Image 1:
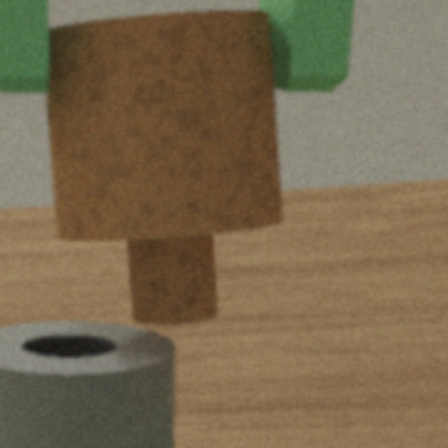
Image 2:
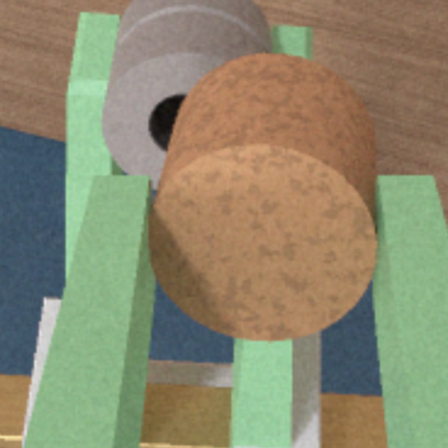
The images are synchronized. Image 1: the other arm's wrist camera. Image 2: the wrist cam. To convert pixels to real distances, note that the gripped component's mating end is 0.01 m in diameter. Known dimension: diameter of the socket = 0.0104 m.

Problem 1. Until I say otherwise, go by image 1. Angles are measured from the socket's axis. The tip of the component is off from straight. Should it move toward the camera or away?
away
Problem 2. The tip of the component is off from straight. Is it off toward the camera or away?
toward
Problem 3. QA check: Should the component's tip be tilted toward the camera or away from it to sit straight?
The tip should be tilted 5° away from the camera.
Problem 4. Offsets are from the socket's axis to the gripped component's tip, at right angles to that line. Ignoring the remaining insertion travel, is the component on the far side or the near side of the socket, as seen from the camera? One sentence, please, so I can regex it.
It is on the far side.
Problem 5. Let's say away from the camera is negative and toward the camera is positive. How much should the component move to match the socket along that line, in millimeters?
+5.9 mm
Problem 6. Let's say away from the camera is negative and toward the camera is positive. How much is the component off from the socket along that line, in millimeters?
-5.9 mm
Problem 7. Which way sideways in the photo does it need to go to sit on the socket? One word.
left
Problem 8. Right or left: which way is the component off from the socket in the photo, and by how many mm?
Right, 12.1 mm
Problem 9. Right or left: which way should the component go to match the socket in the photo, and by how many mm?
Left, 12.1 mm
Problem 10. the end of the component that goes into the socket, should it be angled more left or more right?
left
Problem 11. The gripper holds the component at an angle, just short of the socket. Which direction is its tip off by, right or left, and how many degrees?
Right, 5 degrees
